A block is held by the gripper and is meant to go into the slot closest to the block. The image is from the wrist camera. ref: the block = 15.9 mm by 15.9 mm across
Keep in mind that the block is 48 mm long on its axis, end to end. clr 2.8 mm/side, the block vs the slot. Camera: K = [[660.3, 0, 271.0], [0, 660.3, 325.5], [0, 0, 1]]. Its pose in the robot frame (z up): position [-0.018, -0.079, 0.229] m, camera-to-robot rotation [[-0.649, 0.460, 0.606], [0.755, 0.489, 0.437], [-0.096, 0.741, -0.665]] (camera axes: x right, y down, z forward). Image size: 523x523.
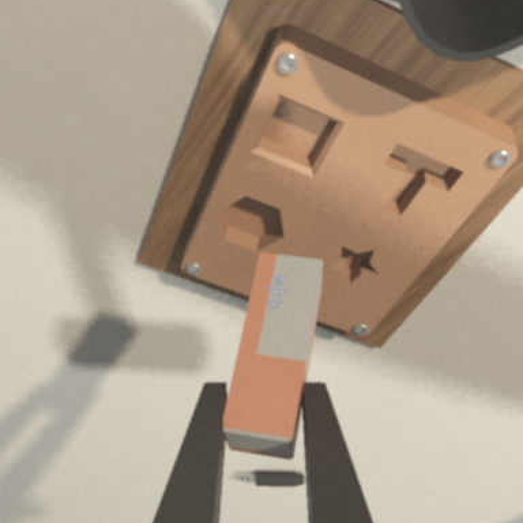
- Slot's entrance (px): x=296, y=137
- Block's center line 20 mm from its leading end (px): x=279, y=338
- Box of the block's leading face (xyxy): [263, 251, 320, 287]
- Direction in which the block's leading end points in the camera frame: [0.18, -0.88, 0.44]
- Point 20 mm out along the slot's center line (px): x=292, y=170
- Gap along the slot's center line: 79.6 mm
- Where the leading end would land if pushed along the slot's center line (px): x=309, y=110
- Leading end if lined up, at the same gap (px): x=275, y=298
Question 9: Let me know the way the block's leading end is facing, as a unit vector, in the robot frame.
[-0.26, -0.11, -0.96]
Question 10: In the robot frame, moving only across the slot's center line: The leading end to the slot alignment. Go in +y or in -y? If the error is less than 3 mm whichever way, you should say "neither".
+y
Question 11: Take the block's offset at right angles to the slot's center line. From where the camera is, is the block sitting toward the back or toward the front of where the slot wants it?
front
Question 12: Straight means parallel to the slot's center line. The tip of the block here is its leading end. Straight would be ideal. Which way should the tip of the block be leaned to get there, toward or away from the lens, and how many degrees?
Away from the lens, 16°
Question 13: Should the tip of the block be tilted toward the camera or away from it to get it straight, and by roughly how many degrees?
Away from the camera, 16°
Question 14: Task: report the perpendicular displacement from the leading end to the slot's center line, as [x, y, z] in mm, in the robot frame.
[10.9, 3.9, 0.0]
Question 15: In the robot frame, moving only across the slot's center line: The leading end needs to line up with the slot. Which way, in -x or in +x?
+x
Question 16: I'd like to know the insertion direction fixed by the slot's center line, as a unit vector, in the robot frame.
[0.00, 0.00, -1.00]
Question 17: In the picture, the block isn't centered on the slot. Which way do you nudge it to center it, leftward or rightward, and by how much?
Leftward, 3.4 mm
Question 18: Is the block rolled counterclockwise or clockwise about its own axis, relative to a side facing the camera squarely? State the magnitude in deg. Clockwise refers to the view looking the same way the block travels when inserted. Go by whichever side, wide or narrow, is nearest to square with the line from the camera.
7 degrees counterclockwise
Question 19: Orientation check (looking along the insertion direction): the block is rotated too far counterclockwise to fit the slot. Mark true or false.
True
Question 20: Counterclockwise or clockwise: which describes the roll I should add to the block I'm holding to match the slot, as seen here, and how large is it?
Clockwise, 23°.
